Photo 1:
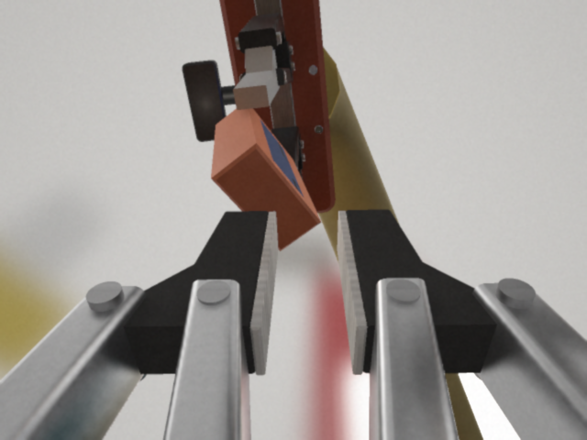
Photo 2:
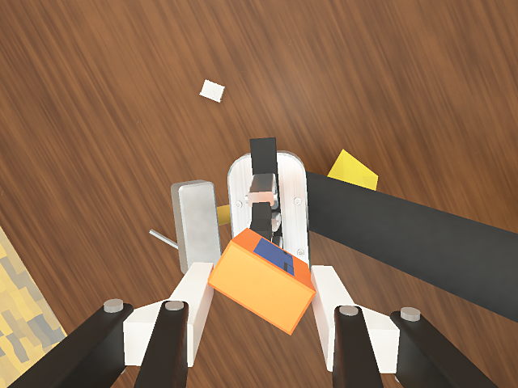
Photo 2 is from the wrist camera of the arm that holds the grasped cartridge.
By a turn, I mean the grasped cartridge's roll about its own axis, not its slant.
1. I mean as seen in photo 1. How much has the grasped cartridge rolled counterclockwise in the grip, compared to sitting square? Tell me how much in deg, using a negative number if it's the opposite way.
29
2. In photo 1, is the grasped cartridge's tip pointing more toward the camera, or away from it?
toward
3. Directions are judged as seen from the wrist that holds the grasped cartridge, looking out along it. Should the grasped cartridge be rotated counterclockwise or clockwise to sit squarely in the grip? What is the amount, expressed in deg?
29° counterclockwise
